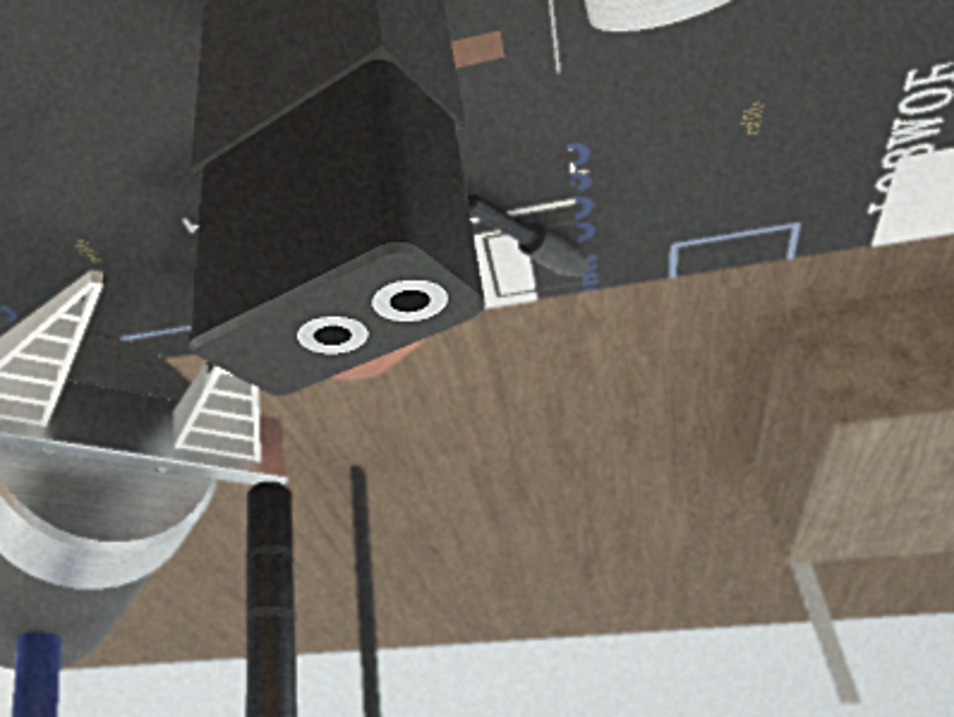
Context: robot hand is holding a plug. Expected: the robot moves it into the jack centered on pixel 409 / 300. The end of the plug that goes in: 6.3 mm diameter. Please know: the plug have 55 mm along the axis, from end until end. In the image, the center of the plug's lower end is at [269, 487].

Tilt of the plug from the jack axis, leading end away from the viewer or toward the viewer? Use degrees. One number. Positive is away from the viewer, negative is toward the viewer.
-1
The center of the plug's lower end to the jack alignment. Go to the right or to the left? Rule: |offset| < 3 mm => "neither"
Right
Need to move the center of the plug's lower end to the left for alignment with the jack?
No
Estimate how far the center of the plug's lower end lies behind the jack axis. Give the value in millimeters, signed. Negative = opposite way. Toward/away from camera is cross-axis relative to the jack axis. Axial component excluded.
-3
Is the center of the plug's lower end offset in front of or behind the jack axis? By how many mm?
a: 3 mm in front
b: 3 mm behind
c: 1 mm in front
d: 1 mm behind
a
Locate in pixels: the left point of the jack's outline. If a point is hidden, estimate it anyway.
[389, 301]
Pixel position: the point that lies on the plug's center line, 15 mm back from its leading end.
[270, 601]
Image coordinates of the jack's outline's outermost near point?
[410, 289]
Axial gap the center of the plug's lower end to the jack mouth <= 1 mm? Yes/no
No
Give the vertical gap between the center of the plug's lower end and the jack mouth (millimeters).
31
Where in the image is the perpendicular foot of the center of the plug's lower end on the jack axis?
[430, 490]
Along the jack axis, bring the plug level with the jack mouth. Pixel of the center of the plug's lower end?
[270, 297]
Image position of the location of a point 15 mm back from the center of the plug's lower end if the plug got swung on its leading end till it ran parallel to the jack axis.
[268, 601]
